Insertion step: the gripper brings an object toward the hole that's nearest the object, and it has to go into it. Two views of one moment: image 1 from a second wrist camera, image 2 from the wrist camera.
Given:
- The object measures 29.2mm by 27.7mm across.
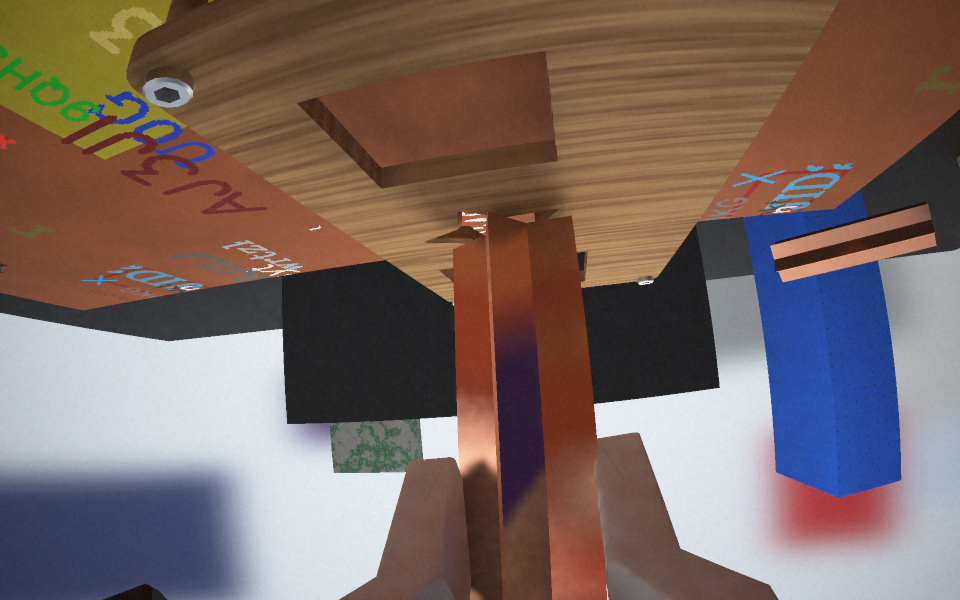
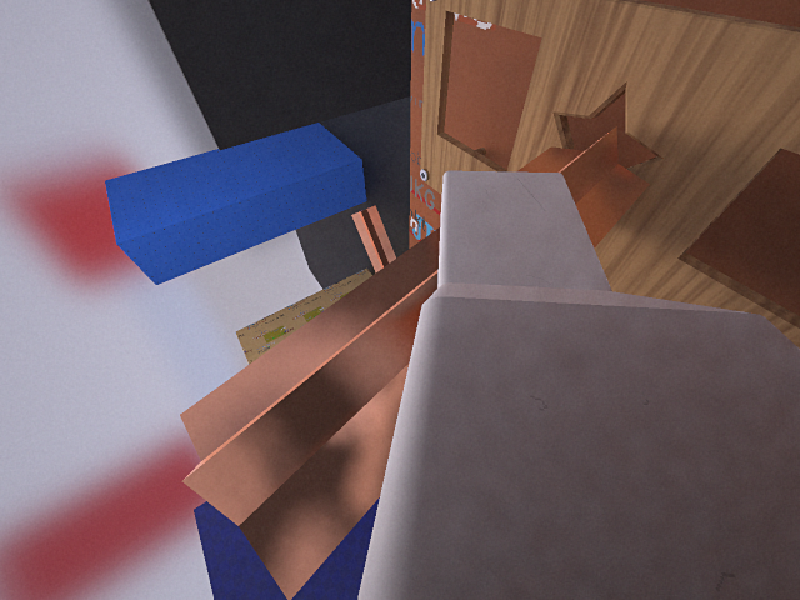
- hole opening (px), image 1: (497, 232)
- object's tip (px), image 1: (518, 241)
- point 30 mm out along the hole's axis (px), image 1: (509, 357)
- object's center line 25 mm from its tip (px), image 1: (526, 347)
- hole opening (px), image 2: (593, 152)
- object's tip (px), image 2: (589, 178)
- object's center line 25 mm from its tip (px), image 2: (549, 216)
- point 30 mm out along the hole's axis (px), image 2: (524, 185)
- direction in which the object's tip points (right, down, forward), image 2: [0.70, -0.56, 0.45]
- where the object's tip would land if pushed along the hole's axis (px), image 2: (598, 174)
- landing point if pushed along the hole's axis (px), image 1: (516, 223)

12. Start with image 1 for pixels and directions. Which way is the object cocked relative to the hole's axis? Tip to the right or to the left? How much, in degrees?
2° right

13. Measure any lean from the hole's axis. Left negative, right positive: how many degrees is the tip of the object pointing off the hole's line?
2°

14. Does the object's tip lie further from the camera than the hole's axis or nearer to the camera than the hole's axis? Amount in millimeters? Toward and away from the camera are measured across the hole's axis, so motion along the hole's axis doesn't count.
4.8 mm nearer

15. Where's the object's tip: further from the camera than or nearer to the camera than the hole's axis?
nearer

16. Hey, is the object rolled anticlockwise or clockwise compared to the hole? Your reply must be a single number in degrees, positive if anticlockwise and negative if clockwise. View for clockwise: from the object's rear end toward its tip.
-1

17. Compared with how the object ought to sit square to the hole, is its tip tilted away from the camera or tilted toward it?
Away from the camera

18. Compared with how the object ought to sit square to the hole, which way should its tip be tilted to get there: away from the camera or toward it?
Toward it

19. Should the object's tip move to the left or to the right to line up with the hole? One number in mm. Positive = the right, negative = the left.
-4.7

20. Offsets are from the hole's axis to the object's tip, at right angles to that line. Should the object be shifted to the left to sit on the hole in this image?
Yes
